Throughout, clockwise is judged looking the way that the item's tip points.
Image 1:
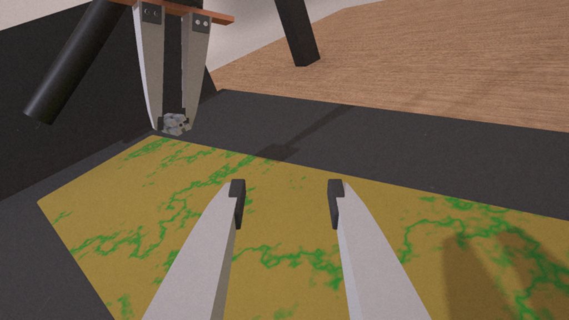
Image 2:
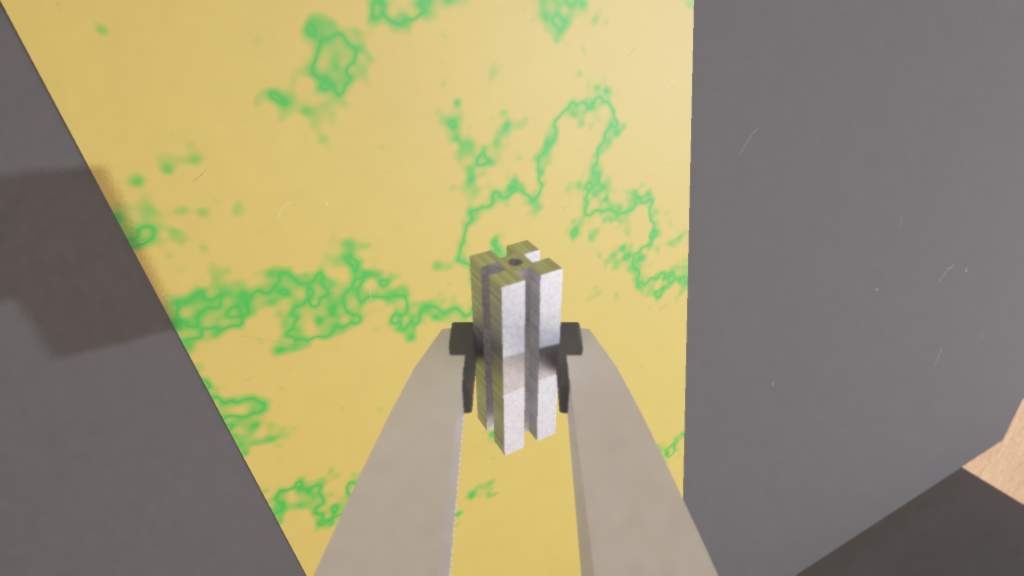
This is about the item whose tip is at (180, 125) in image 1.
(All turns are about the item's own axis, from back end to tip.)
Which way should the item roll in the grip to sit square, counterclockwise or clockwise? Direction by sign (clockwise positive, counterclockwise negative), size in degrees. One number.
-29.8
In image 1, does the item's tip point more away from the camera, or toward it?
toward
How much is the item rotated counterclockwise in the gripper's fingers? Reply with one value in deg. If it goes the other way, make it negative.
-29.8
